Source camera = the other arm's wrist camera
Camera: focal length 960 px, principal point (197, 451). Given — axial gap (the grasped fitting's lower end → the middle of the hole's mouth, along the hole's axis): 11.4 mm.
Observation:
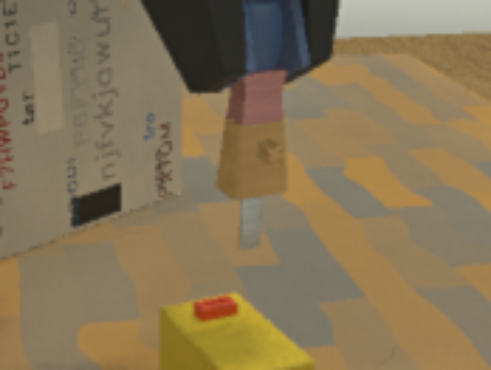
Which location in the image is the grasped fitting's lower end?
(249, 247)

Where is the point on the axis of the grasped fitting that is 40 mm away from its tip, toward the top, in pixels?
(257, 54)

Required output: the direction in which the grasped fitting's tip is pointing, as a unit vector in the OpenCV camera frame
[-0.01, 0.82, 0.57]

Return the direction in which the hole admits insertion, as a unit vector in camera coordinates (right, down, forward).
[-0.01, 0.82, 0.57]

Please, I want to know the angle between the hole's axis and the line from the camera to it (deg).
64°

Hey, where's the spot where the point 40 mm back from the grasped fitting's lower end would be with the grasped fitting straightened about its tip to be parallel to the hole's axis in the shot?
(257, 54)

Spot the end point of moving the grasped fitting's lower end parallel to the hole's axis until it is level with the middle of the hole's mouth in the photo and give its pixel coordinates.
(247, 295)

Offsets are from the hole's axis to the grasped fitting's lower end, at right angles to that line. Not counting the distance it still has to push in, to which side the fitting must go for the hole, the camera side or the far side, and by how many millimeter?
To the camera side, 3.6 mm.

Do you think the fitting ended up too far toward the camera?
No

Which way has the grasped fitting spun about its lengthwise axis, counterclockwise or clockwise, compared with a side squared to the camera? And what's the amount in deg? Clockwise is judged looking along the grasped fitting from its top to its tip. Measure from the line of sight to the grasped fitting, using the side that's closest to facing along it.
Hard to tell from this view: somewhere between 14° clockwise and 41° counterclockwise. I'd look again from closer, or from another side.

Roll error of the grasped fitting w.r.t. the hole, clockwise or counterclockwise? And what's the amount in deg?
Can't tell exactly from this view: somewhere between 38° clockwise and 17° counterclockwise. I'd look again from closer, or from another side.

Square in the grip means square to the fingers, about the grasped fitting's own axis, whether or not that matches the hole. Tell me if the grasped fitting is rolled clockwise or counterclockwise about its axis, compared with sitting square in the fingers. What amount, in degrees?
Hard to tell from this view: probably between 28° clockwise and 27° counterclockwise. I'd look again from closer, or from another side.
